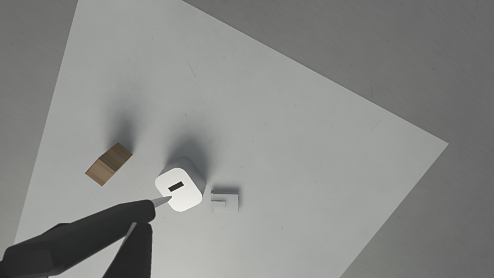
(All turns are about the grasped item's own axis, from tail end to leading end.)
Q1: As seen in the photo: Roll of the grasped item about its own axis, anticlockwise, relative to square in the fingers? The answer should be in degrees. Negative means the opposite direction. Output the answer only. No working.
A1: 10.9
